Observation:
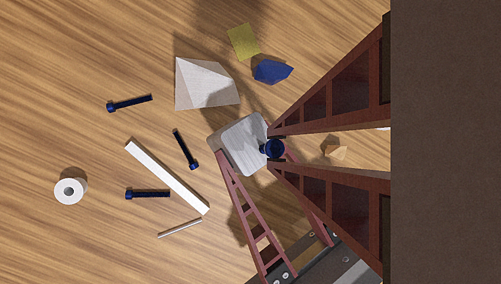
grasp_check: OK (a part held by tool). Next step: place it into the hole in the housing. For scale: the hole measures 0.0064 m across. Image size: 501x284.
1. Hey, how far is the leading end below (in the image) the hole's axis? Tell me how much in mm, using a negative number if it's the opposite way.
0.1
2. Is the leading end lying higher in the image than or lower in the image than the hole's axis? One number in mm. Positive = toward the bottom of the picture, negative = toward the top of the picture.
0.1
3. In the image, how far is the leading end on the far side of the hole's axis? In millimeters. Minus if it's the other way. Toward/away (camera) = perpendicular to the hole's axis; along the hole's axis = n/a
0.0
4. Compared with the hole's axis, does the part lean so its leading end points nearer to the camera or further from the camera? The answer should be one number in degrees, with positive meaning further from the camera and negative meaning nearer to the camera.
12
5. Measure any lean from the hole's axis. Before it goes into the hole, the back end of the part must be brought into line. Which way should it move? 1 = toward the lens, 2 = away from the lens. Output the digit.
2
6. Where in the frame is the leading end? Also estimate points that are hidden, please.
(264, 148)
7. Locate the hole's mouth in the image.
(263, 148)
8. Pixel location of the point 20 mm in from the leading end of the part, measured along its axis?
(269, 148)
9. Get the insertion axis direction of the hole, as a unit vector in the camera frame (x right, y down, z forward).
[-0.28, 0.01, 0.96]
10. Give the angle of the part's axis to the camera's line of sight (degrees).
7
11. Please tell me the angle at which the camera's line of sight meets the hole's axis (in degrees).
19
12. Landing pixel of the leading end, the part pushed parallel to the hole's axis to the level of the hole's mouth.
(263, 148)
